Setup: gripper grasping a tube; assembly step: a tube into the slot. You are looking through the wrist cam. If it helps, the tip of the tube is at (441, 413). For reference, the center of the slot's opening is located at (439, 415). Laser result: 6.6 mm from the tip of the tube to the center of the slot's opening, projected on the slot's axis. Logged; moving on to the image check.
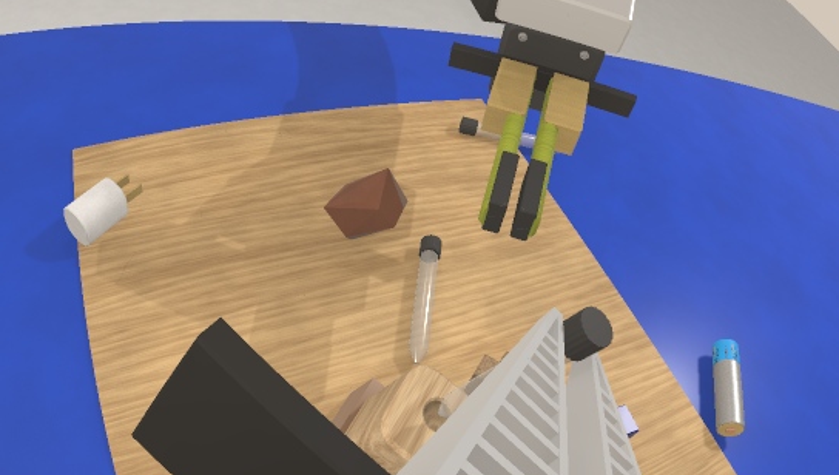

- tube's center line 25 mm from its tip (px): (477, 393)
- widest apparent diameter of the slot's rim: 33 px
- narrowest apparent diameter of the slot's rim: 27 px
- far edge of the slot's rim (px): (451, 409)
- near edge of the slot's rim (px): (427, 421)
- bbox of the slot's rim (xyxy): [425, 399, 453, 431]
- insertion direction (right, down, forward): [-0.60, 0.37, 0.71]
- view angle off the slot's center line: 35 degrees
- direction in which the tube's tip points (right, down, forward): [-0.60, 0.39, 0.69]
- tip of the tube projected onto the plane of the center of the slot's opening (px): (432, 417)
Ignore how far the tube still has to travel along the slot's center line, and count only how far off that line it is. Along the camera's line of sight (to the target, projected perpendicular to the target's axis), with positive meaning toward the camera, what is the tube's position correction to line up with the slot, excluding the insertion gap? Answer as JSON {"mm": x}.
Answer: {"mm": -3.2}
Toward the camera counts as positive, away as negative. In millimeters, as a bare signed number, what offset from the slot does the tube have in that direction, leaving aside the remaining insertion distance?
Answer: 3.2
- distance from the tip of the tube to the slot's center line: 3.3 mm
